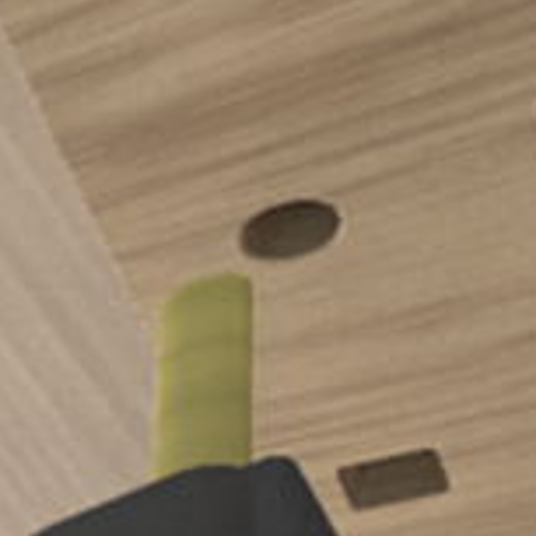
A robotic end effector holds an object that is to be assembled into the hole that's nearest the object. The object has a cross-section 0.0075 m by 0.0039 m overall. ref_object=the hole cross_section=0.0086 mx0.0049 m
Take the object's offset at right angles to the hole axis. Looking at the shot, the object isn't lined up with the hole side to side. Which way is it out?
Left
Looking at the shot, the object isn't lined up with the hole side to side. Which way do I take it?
Right
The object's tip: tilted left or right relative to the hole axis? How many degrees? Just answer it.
left, 14 deg
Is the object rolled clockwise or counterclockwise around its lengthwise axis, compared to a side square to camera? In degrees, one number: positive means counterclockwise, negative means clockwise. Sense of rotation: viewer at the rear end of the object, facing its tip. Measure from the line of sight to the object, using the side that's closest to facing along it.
27
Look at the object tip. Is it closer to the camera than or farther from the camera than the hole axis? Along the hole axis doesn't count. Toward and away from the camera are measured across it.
closer
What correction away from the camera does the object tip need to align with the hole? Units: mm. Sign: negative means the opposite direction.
1.0
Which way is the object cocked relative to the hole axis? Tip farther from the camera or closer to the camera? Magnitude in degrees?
closer, 9 deg
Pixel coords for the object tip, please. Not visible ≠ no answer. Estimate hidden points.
(206, 296)
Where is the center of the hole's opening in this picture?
(290, 232)
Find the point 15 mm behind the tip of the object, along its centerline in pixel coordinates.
(201, 445)
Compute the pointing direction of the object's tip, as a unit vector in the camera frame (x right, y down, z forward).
[0.07, -0.80, 0.60]
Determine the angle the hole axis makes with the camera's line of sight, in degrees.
29 deg
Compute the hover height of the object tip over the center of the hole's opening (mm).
15.2 mm
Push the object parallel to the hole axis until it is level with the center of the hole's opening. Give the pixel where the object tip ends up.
(244, 203)
